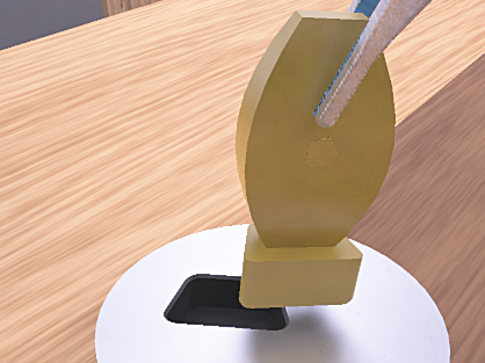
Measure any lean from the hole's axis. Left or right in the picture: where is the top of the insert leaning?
Right
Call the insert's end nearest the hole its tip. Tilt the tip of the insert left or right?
Right
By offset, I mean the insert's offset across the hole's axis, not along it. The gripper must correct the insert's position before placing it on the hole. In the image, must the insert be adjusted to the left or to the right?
To the left
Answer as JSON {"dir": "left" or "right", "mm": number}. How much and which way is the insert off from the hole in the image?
{"dir": "right", "mm": 19}
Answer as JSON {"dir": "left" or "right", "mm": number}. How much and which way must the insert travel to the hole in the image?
{"dir": "left", "mm": 19}
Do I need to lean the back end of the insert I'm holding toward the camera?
Yes.
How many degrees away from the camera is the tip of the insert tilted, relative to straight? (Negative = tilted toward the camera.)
-3.8°
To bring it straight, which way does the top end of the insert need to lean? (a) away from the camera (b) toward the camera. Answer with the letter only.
b
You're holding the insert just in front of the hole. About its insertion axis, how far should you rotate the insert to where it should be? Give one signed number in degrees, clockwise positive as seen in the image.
+14.3°
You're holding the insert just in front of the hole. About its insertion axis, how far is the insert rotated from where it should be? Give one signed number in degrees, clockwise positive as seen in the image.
-14.3°
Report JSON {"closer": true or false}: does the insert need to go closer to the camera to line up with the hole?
{"closer": false}
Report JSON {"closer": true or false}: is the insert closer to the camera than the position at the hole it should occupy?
{"closer": true}
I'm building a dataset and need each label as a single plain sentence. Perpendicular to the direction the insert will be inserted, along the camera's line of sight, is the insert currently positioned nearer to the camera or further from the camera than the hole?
It is positioned nearer to the camera.
